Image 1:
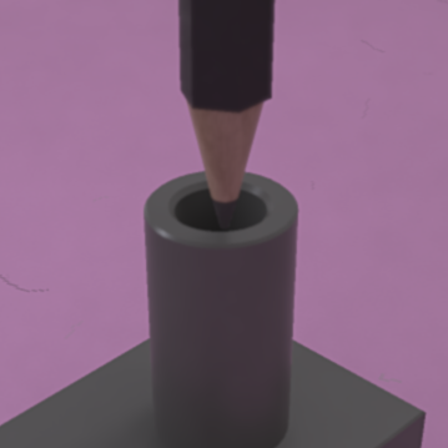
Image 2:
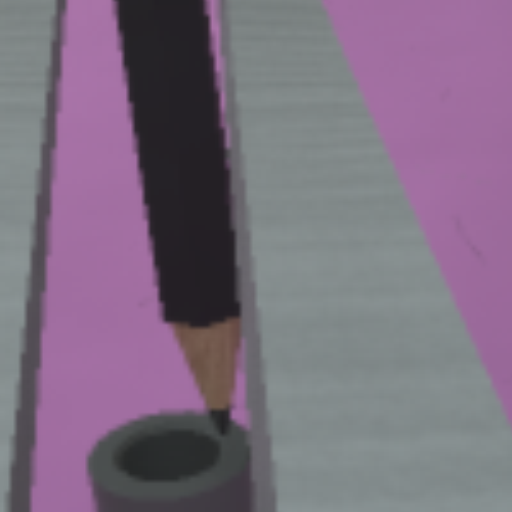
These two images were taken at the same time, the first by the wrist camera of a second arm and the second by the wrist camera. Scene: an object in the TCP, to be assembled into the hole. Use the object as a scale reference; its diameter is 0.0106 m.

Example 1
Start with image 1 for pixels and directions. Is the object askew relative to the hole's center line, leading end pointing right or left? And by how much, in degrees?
0°
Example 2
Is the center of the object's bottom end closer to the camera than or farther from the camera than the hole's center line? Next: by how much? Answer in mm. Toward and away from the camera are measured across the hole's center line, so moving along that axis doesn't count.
closer, 6.6 mm
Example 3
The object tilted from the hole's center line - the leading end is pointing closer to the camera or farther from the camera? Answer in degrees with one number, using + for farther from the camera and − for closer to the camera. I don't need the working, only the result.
0
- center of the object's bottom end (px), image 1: [224, 226]
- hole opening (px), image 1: [220, 204]
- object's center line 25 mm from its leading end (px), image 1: [225, 28]
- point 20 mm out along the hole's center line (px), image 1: [220, 55]
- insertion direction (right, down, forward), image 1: [0.05, 0.81, 0.58]
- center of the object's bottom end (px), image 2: [223, 433]
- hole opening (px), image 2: [169, 451]
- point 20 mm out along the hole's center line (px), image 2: [146, 305]
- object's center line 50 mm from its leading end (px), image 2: [166, 39]
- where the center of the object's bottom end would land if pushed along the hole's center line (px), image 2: [224, 438]
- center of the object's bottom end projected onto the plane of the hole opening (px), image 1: [224, 232]
